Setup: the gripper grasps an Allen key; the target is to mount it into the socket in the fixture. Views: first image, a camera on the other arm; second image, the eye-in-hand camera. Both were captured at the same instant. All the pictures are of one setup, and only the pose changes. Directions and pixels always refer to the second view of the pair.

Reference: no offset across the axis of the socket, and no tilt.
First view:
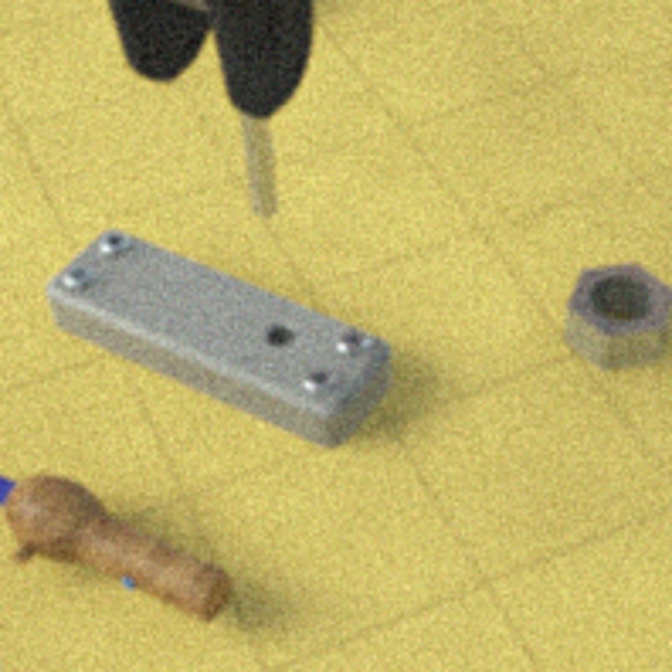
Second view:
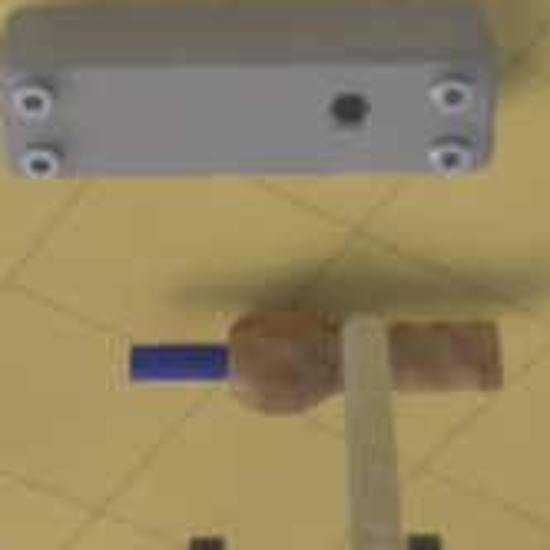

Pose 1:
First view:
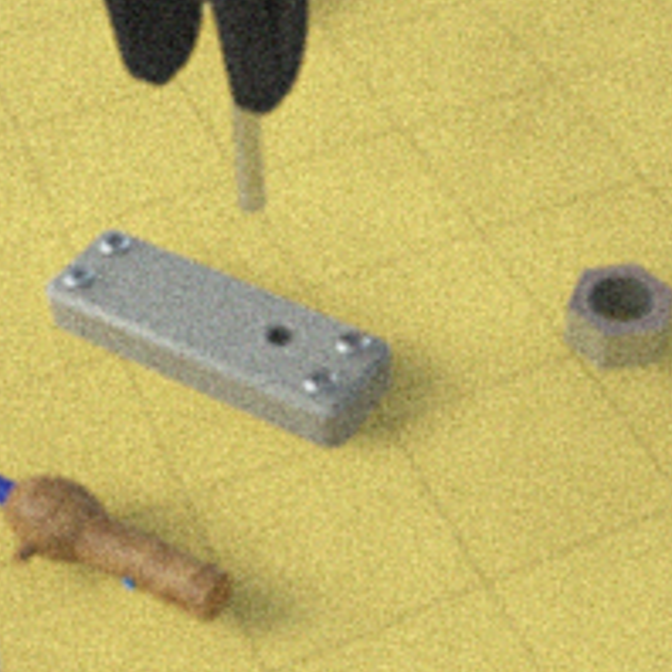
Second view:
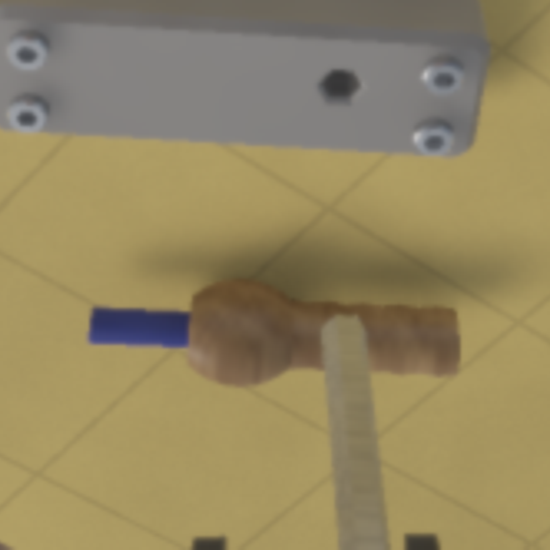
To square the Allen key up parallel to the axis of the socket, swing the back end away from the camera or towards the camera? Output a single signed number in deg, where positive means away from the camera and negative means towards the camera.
0.0
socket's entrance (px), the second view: [341, 87]
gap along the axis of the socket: 28 mm

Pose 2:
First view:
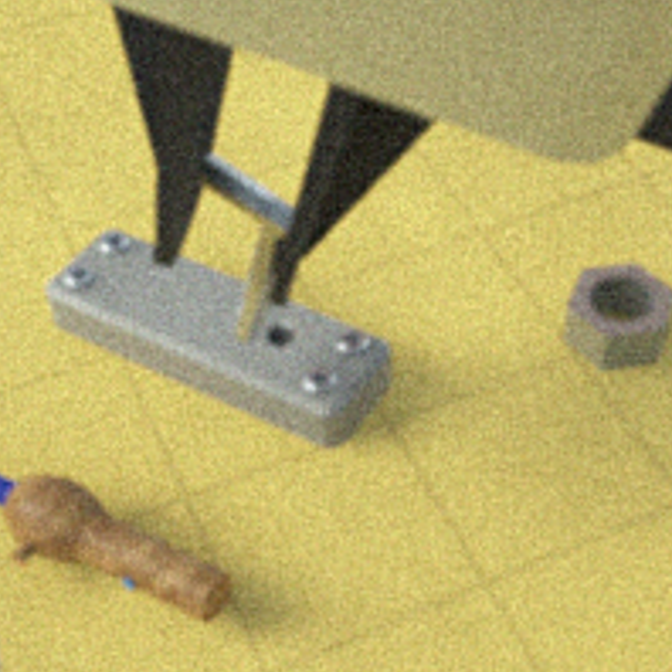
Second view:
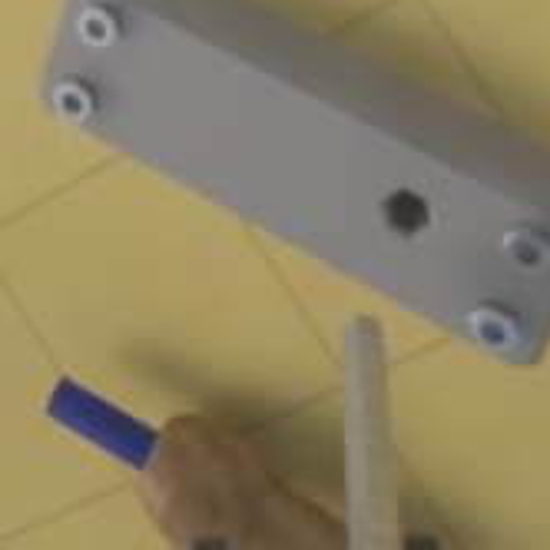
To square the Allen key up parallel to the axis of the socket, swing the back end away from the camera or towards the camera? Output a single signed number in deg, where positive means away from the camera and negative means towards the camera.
-9.1
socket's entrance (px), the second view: [407, 214]
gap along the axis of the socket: 7 mm

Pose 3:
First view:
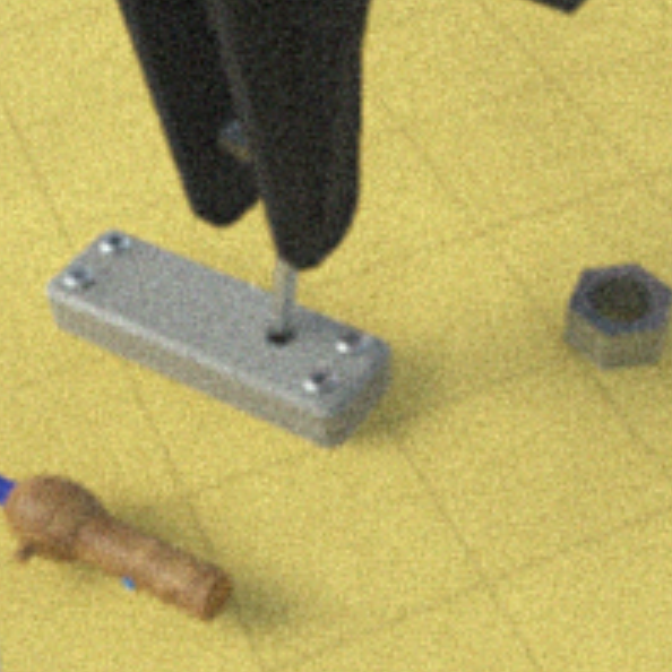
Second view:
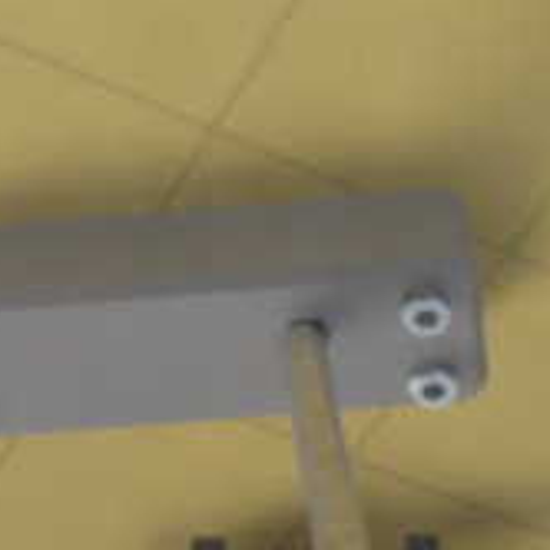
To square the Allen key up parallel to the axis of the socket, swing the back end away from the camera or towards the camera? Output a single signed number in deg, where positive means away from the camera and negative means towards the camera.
0.6
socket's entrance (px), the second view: [309, 340]
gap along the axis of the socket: 1 mm
